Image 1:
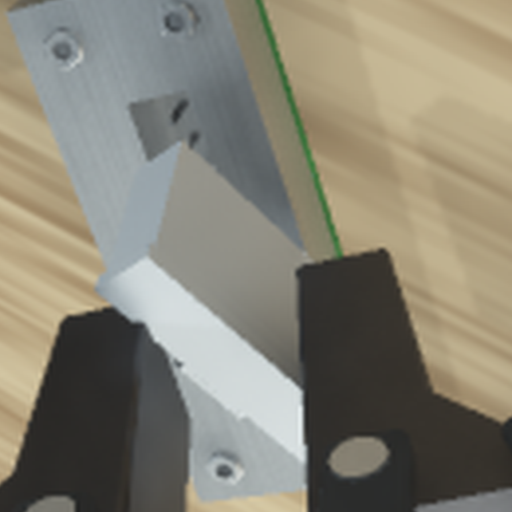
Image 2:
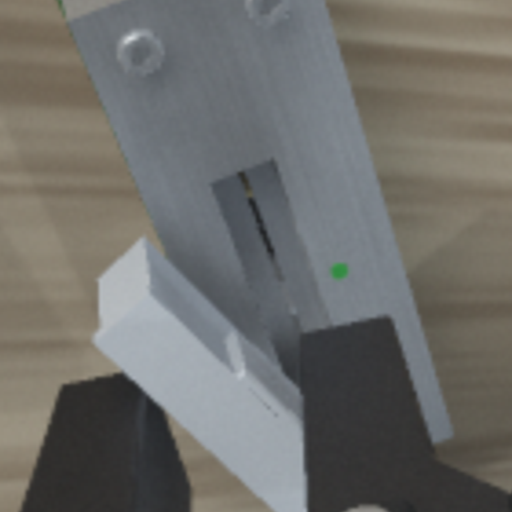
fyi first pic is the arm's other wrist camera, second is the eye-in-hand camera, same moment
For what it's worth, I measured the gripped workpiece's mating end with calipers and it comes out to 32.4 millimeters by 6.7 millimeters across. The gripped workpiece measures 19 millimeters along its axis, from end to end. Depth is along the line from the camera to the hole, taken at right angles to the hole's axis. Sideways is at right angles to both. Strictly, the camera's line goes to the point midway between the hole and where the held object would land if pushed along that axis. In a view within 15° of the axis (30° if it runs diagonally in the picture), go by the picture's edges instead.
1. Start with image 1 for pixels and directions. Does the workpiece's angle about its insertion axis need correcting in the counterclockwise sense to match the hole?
No.
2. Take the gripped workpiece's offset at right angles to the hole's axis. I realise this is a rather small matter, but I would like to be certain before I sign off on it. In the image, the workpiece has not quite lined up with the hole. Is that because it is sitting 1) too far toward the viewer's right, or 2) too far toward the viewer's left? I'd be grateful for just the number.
1
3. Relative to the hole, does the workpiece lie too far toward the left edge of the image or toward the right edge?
It lies too far toward the right edge.
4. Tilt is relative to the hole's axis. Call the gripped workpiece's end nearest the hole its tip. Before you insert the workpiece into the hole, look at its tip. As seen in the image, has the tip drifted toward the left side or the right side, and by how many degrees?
The left side, 9 degrees
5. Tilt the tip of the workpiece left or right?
Right
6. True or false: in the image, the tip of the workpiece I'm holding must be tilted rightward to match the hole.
True
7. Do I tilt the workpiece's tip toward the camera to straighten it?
No.
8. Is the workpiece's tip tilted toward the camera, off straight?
Yes.
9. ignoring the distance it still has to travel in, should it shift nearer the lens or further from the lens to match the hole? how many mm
further from the lens, 6 mm
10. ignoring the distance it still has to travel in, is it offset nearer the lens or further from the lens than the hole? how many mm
nearer the lens, 6 mm
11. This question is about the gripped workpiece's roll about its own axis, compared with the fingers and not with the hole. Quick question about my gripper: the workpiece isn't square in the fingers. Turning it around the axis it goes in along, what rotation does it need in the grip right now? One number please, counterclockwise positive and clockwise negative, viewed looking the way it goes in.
-28°
